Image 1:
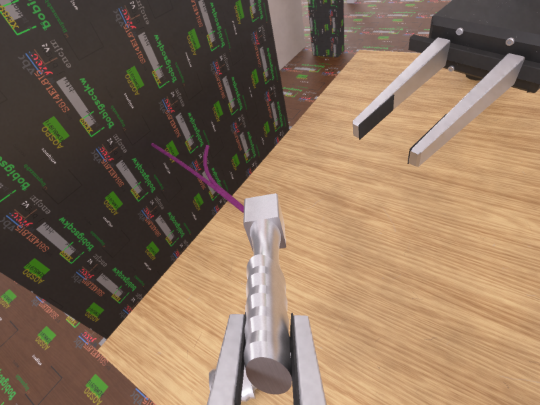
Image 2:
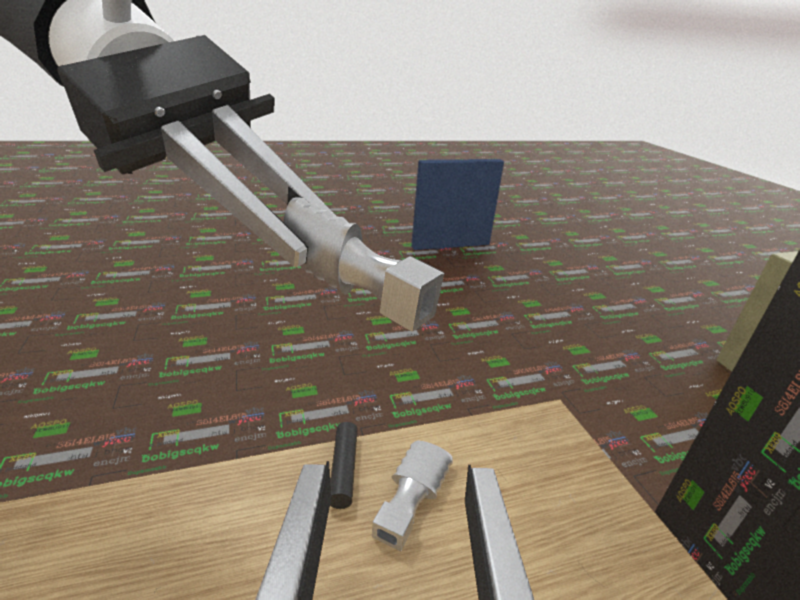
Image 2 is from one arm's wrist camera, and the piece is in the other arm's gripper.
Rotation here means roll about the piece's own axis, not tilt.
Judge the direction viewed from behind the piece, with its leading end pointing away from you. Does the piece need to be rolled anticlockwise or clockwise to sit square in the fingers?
clockwise
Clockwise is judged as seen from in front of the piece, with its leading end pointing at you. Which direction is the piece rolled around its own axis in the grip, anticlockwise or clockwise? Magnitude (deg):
clockwise, 11.7 degrees
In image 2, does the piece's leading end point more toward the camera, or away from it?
toward
